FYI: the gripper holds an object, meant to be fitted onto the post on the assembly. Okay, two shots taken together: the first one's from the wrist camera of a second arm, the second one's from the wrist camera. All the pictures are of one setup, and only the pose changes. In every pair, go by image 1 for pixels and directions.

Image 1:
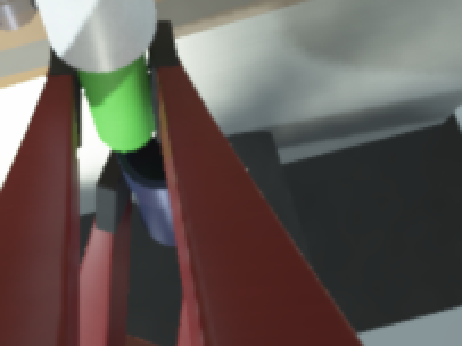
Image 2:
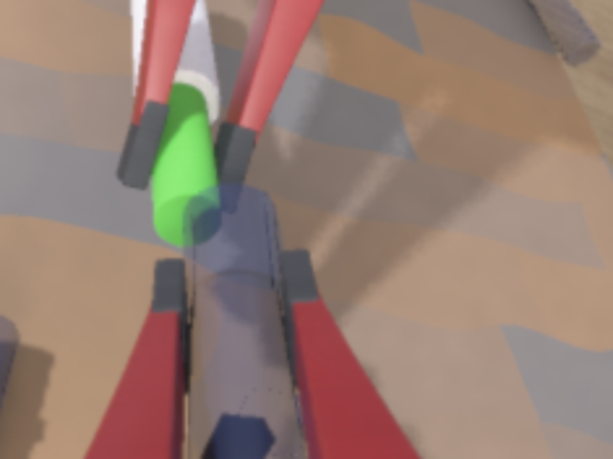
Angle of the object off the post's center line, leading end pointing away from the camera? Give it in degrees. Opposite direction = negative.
-9
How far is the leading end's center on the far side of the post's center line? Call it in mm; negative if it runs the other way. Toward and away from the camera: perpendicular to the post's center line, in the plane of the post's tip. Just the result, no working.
-6.1

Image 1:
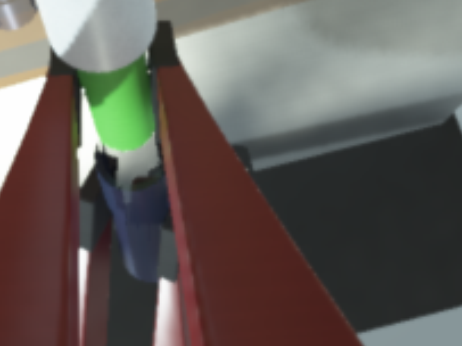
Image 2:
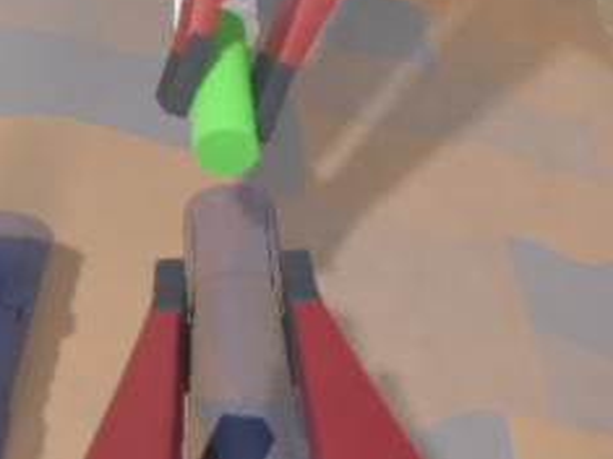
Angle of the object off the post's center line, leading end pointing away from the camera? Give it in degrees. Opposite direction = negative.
0
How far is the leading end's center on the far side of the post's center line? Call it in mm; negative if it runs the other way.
0.0

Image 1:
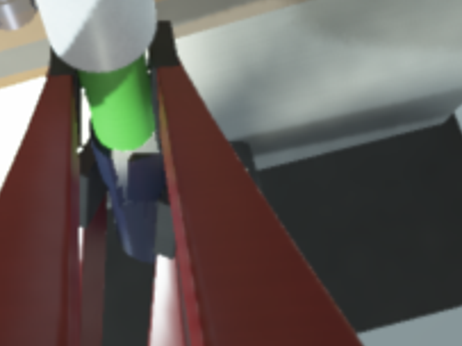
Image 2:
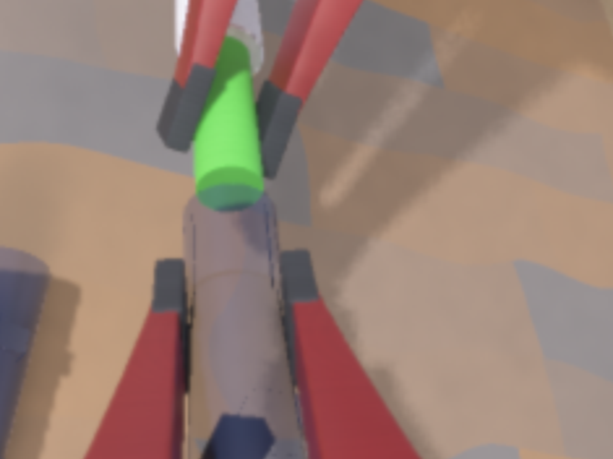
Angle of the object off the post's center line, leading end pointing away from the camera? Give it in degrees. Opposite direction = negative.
0
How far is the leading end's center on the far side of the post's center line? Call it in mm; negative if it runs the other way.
1.7
